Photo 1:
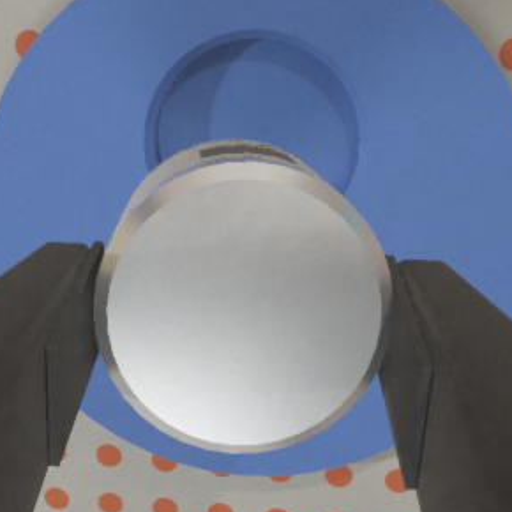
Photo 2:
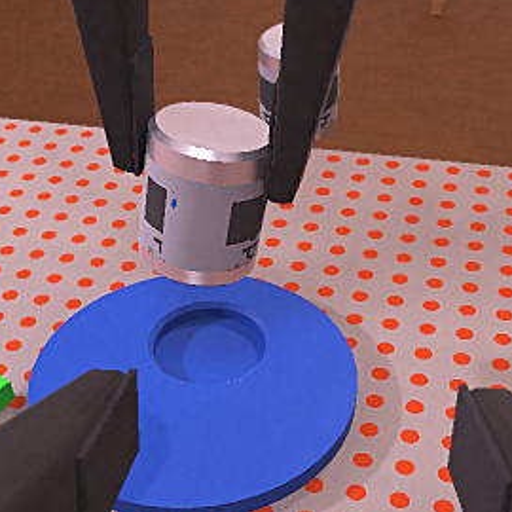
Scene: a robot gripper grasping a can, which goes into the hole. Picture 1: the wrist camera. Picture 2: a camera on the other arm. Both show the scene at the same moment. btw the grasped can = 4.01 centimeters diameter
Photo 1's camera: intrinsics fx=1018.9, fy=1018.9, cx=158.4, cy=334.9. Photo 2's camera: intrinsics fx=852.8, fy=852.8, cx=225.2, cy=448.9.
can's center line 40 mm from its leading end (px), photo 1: (241, 306)
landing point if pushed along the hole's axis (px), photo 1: (255, 184)
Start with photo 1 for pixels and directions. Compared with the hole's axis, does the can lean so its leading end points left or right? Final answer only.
left
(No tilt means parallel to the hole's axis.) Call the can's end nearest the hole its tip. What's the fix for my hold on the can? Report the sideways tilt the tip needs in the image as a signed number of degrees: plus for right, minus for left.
5°
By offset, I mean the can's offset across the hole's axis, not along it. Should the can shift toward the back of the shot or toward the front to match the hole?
Toward the front
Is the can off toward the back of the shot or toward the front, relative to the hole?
Toward the back
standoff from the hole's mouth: 45.5 mm
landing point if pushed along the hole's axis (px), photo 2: (204, 355)
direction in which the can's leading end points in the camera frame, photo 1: [0.03, -0.26, 0.97]
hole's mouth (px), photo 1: (254, 146)
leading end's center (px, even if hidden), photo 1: (230, 253)
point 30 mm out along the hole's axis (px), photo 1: (238, 183)
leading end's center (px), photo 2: (196, 258)
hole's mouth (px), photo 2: (209, 340)
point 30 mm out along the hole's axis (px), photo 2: (204, 279)
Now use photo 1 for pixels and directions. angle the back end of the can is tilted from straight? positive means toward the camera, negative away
+11°
